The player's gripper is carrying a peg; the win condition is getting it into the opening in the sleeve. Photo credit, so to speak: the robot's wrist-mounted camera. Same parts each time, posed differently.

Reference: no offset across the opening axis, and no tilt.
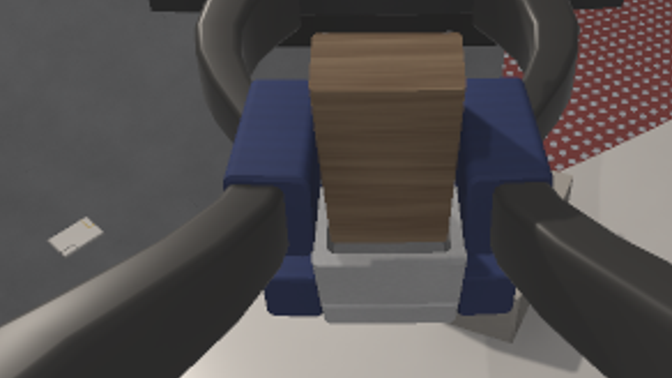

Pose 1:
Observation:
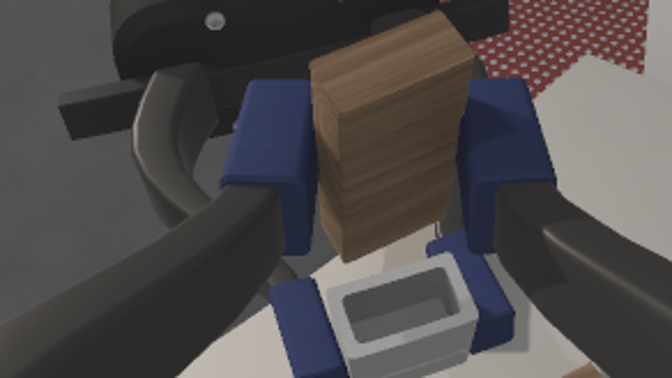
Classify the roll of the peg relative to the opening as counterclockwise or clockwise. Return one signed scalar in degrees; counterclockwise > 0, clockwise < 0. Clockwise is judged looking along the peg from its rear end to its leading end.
10
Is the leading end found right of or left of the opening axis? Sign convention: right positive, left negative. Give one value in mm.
-3
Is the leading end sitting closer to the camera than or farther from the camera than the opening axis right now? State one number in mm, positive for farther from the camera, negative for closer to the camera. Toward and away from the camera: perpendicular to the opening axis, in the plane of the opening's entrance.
6
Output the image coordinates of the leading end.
[383, 220]
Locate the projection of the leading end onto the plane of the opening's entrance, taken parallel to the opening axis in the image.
[385, 275]

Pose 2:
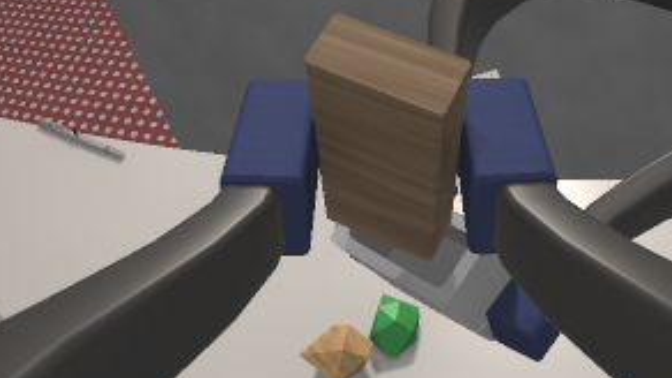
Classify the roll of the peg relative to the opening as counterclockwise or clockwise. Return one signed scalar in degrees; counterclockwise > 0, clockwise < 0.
11
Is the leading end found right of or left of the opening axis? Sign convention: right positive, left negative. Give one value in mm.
-2
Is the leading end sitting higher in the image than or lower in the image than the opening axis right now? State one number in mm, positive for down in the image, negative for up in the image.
-2
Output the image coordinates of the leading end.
[388, 219]
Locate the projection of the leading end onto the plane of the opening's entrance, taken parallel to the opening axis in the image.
[396, 226]

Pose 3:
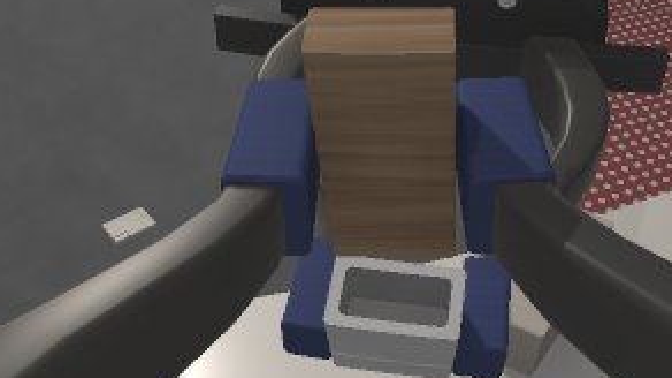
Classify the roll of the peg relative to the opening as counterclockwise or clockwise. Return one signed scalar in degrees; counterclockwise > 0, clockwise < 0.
6
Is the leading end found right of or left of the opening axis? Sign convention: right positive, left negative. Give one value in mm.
0
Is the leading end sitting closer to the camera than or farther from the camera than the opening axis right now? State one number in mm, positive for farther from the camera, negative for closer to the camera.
0
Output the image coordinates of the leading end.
[395, 235]
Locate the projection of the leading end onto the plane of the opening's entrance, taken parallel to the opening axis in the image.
[395, 296]

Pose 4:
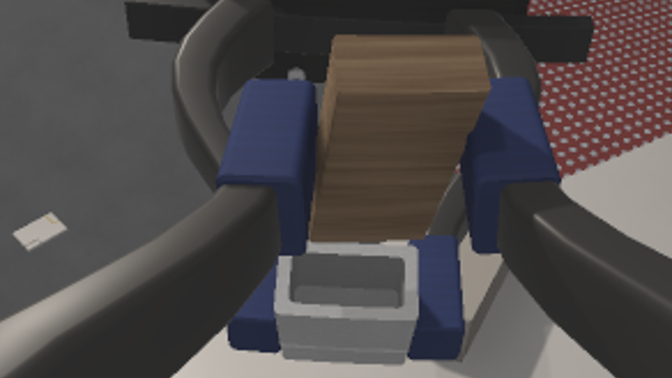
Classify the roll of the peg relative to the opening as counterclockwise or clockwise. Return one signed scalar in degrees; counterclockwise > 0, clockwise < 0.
7
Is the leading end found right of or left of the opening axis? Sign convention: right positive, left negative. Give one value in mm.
2
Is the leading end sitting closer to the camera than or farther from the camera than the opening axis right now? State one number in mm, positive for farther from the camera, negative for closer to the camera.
4
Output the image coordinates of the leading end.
[365, 217]
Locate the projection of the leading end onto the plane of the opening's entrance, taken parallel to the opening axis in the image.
[362, 259]

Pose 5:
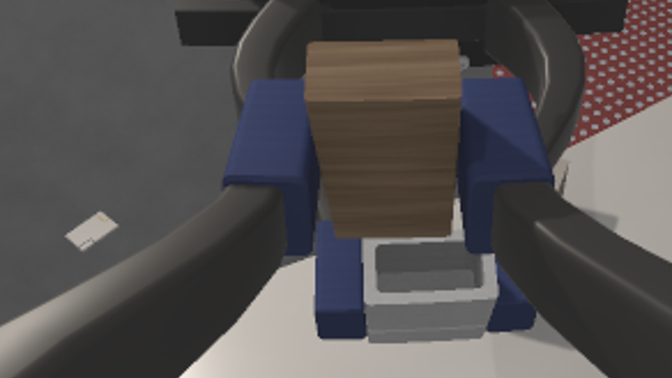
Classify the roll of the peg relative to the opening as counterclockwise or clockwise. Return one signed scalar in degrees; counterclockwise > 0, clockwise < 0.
-1
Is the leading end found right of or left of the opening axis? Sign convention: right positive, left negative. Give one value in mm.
-6
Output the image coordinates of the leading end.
[393, 214]
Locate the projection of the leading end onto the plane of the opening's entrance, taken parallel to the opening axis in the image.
[393, 266]

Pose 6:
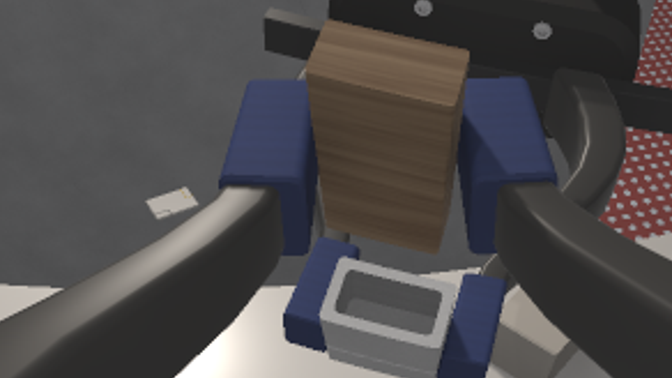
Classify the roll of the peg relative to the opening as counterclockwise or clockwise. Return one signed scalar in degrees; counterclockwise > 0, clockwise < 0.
0
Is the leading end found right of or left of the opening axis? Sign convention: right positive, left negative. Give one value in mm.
0
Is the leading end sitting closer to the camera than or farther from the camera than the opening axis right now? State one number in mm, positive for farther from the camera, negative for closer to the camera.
0
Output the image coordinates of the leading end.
[388, 218]
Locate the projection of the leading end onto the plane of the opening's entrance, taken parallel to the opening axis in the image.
[389, 300]

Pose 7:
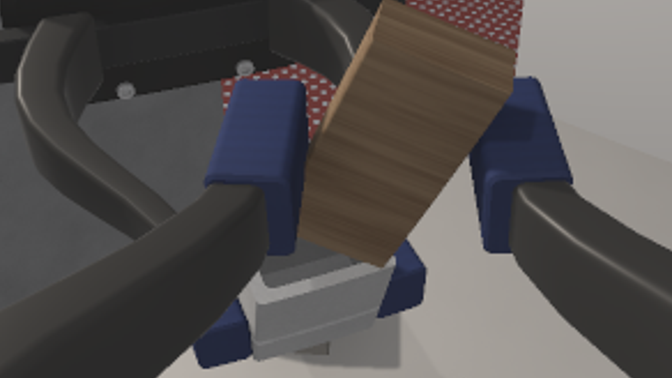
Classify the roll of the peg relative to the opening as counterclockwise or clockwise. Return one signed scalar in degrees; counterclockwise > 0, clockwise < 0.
-36
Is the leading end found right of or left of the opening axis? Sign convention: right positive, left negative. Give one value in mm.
2
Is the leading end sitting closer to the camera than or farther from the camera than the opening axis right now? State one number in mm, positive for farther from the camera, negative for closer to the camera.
-1
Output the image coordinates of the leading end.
[334, 227]
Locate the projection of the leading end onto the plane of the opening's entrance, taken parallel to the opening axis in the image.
[328, 256]
